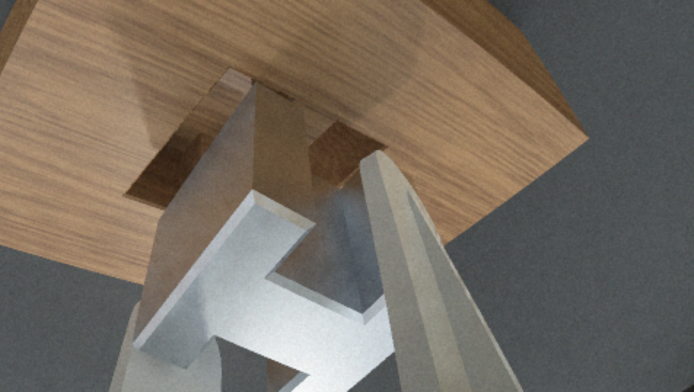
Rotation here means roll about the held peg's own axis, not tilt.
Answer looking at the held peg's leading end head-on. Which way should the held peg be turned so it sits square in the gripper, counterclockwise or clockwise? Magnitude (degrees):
Counterclockwise, 18°

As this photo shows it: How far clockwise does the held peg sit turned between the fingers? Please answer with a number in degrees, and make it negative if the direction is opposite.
-18

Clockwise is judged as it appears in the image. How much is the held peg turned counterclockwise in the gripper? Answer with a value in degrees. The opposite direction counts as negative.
18
